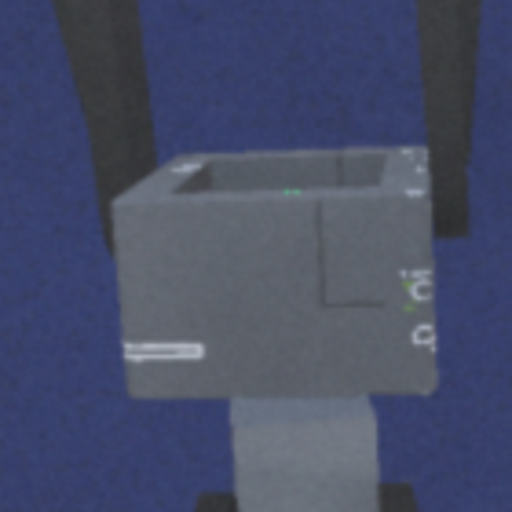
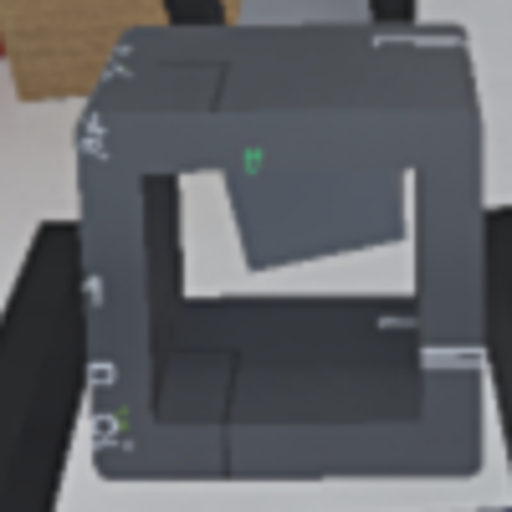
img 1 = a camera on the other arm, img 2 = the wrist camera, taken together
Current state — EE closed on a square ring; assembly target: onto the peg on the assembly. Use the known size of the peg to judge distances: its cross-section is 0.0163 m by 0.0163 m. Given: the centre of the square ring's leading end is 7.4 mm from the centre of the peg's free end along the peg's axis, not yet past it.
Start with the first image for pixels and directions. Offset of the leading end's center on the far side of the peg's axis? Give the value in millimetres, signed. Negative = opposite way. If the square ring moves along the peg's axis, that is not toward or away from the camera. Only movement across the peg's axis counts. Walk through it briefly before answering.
The first image: leading end at (296, 345), peg at (297, 395)
The second image: leading end at (297, 186), peg at (308, 183)
Let g be the gap along the axis, d the offset away from the first image's camera, and s the offset to the right in the first image
s ≈ 0.2 mm
In the first image it looks 5.7 mm out along the axis: 0.93 g + 0.37 d = 5.7
In the second image it looks 0.4 mm out along the axis: 0.43 g + 0.88 d + 0.23 s = 0.4
Solving: g = 7.4 mm, d = -3.2 mm
Final answer: -3.2

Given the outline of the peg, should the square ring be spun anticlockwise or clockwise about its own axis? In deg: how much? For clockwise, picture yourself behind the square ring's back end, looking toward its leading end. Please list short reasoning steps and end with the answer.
Across its leading end, its midline runs from (161, 348) to (434, 343)
Matched to the peg, that would run from (157, 358) to (431, 333)
So it's rolled about 12° clockwise
Final answer: anticlockwise, 12 degrees
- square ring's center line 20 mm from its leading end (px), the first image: (287, 177)
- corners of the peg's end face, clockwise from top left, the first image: (228, 378), (354, 366), (375, 415), (233, 429)
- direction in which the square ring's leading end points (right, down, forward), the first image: [0.05, 0.98, 0.18]
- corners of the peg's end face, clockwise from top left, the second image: (208, 125), (369, 89), (406, 240), (248, 273)
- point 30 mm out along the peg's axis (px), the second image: (291, 349)
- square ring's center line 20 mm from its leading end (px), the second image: (284, 296)
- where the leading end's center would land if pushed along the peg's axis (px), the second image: (301, 153)
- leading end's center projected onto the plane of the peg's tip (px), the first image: (300, 405)
